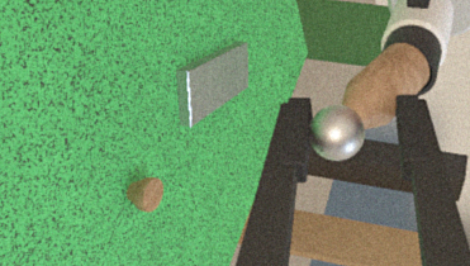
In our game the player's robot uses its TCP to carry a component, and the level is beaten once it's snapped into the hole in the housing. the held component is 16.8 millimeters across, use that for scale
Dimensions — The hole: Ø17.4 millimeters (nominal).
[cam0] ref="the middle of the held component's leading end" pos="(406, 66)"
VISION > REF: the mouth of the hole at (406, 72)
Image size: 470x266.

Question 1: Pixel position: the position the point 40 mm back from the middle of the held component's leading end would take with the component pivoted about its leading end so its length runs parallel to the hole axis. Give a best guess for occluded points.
(381, 150)
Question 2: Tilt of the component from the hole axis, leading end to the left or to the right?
right
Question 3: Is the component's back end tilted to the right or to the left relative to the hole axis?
left
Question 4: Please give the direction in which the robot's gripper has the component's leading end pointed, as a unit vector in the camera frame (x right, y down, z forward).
[0.54, -0.54, 0.64]
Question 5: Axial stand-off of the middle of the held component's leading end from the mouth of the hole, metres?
0.0028 m
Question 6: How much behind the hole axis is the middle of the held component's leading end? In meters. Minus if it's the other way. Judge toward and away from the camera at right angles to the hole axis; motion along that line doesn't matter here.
-0.0045
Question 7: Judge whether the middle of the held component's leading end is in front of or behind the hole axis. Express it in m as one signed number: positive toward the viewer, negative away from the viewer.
0.0045
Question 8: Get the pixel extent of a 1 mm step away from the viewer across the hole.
2.5
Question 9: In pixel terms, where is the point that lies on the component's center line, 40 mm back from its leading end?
(334, 134)
